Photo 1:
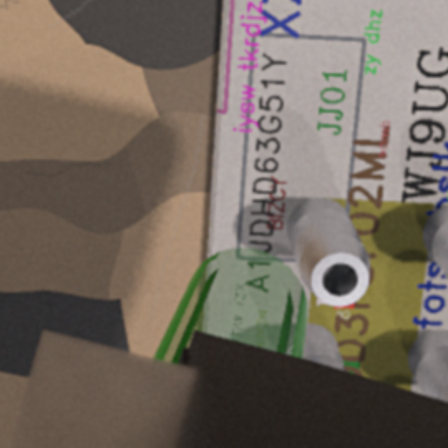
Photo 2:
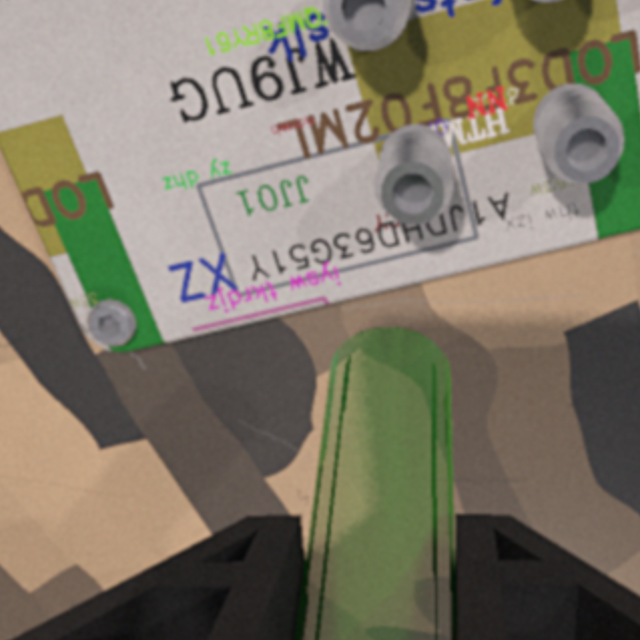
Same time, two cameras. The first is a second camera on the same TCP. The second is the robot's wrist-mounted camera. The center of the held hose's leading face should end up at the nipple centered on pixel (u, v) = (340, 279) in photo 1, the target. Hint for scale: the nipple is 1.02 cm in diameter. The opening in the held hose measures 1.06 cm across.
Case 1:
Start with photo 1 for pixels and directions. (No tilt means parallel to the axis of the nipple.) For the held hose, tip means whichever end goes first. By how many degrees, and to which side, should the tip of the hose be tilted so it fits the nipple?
11° to the left
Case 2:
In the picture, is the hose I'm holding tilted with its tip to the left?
No
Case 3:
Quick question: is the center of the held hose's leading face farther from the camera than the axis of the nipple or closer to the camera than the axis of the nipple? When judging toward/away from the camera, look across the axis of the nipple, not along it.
Closer
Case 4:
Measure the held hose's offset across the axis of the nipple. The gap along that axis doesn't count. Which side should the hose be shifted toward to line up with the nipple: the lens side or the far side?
the far side
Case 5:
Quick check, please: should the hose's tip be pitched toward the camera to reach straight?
Yes
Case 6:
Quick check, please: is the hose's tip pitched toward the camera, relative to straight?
No
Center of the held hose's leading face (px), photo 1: (246, 305)
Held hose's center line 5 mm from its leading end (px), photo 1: (240, 326)
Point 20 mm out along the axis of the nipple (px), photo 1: (374, 364)
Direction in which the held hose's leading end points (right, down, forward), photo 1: [0.21, -0.14, 0.97]
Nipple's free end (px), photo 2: (412, 193)
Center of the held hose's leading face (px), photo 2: (390, 374)
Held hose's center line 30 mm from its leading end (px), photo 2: (379, 574)
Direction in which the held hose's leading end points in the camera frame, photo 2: [0.00, -0.66, 0.75]
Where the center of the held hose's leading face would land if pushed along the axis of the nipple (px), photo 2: (397, 314)
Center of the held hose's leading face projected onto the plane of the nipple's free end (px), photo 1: (234, 234)
